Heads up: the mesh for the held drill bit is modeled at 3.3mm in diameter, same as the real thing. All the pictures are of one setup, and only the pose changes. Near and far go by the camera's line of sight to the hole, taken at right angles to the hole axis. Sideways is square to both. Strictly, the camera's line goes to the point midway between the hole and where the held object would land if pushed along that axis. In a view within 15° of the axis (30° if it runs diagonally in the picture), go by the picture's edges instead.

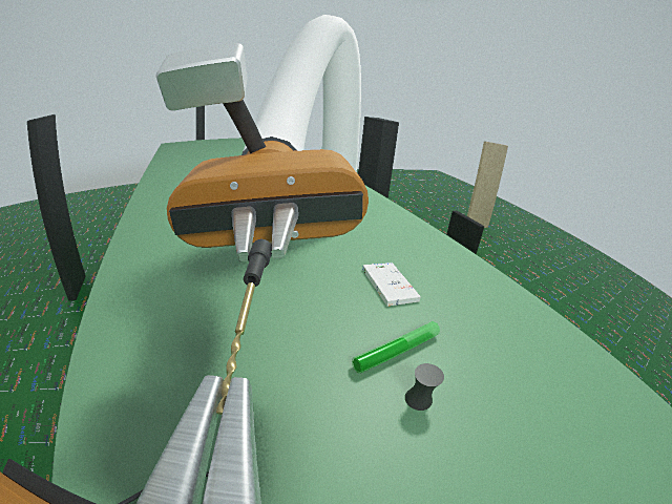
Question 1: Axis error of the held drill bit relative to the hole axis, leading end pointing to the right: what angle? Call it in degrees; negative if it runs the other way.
-2
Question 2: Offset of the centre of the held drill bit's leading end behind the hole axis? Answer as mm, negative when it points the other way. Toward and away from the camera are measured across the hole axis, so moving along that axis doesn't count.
-1
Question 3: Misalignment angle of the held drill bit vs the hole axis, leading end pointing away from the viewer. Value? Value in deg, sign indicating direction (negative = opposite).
-2

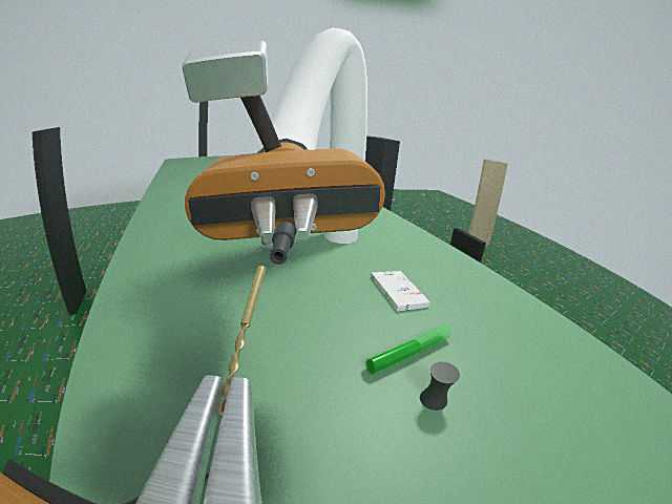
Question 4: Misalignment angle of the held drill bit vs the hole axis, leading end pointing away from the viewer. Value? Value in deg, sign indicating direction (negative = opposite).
-19

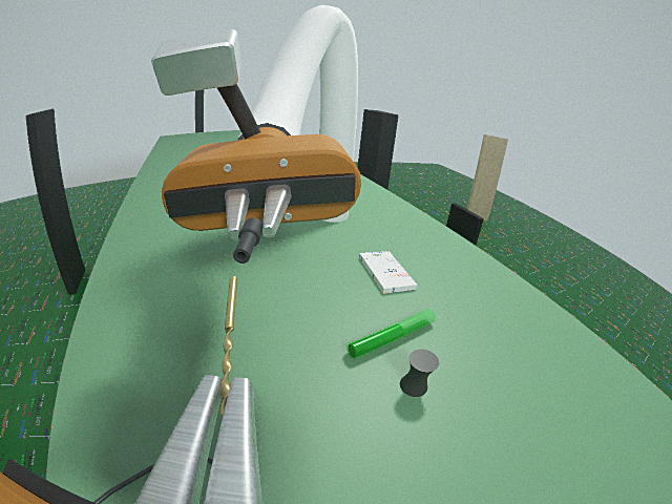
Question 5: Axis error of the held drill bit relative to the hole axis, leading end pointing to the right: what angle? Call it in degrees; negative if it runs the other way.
-10
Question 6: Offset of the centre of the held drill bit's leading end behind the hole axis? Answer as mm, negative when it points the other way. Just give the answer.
4
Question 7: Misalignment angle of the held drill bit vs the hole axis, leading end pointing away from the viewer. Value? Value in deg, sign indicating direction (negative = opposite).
-1

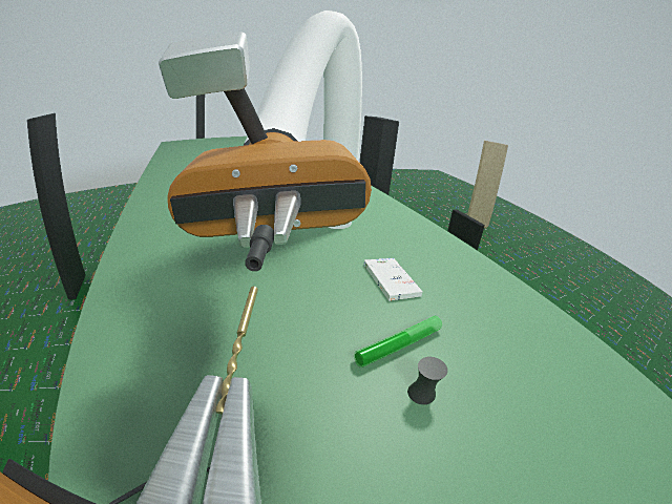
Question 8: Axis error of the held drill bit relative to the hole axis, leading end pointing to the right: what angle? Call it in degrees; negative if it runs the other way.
0
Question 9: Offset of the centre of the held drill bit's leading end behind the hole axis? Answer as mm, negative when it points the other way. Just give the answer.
7
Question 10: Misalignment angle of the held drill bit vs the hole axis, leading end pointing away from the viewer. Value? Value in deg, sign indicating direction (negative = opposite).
0

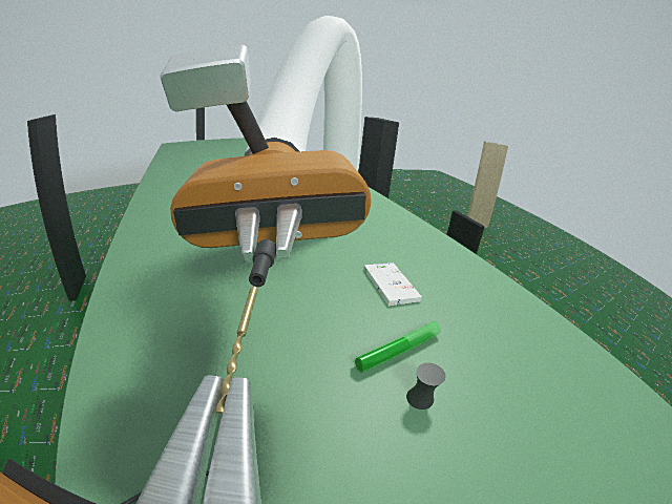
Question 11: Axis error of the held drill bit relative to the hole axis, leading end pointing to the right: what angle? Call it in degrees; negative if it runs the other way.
0
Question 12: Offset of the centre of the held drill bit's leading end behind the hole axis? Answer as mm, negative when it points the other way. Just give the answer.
0
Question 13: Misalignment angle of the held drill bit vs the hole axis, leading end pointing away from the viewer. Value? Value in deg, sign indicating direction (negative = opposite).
0

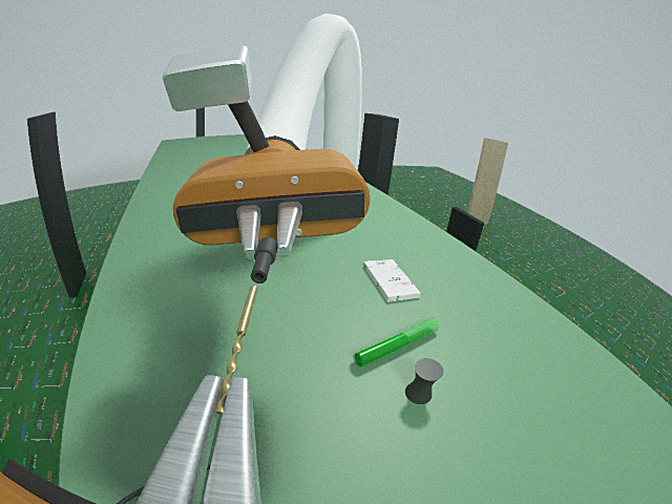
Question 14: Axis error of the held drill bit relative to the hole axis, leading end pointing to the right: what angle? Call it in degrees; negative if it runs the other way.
0
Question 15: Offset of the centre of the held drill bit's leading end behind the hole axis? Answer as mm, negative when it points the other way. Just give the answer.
-2
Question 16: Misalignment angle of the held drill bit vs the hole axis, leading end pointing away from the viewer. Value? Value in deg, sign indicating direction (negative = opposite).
0

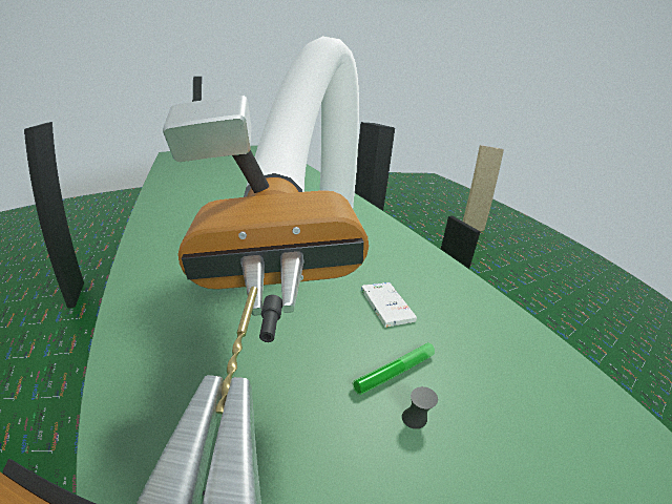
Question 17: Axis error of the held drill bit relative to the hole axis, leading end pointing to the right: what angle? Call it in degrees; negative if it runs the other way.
1
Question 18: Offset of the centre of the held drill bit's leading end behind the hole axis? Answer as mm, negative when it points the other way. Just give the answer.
-29
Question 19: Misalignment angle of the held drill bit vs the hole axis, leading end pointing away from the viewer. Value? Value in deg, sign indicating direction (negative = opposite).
-1

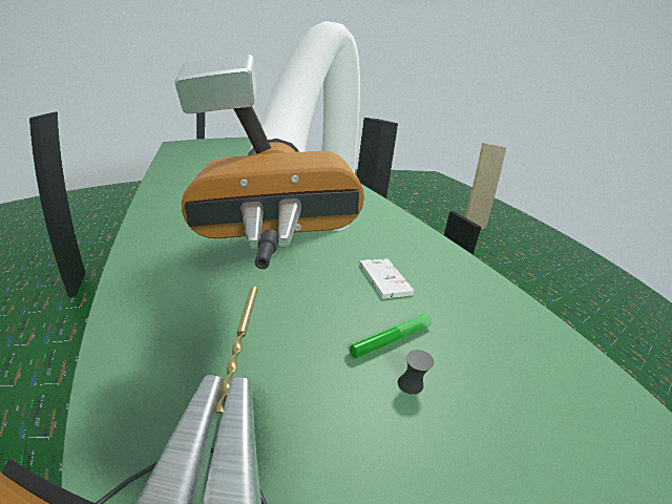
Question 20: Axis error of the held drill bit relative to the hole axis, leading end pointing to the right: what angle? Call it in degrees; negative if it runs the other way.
0
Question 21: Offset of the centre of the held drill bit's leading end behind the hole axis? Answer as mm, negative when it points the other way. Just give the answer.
-5
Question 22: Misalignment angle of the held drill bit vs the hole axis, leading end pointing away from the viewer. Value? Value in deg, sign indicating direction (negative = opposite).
0
